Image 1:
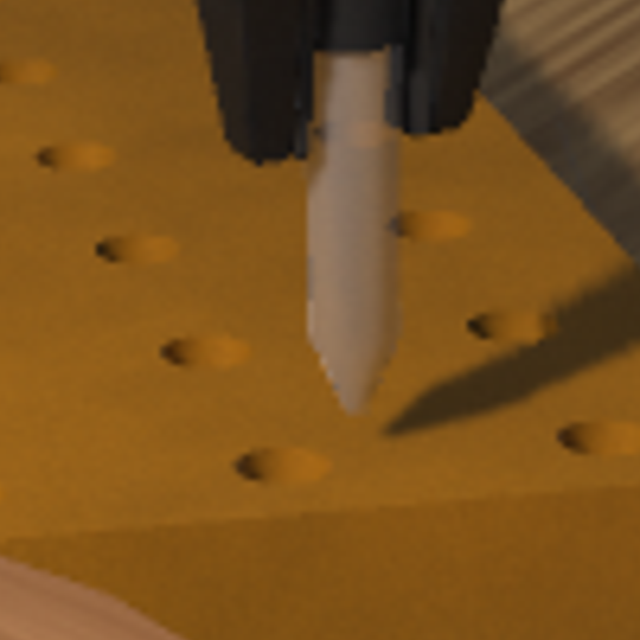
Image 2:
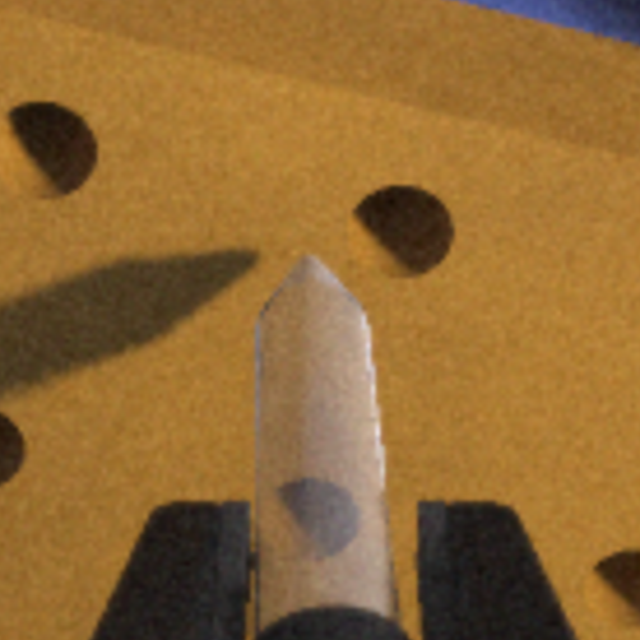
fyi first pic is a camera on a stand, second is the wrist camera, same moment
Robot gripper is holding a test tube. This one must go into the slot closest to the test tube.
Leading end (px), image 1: [355, 410]
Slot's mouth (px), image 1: [283, 465]
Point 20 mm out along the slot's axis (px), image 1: [290, 257]
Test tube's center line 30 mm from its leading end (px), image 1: [352, 93]
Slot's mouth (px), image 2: [400, 232]
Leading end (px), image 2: [308, 266]
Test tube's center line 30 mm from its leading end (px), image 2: [325, 593]
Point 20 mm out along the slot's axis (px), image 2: [414, 408]
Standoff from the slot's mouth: 3.9 mm
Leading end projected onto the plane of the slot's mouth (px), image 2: [309, 236]
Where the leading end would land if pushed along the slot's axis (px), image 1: [354, 450]
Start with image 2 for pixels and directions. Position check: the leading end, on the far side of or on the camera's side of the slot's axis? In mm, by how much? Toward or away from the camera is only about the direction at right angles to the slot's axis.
Far side, 0.2 mm
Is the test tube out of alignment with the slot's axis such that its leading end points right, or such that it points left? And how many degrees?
Left, 3°
